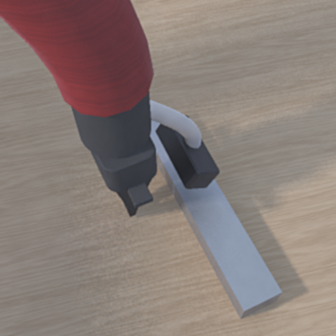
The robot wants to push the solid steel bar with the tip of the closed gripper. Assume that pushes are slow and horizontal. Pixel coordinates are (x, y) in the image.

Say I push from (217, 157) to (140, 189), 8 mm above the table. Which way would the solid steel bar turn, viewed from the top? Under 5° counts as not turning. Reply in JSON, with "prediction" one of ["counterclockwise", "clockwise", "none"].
{"prediction": "counterclockwise"}

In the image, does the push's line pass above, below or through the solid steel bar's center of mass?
Above it

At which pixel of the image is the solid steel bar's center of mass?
(203, 205)

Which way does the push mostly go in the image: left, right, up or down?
left
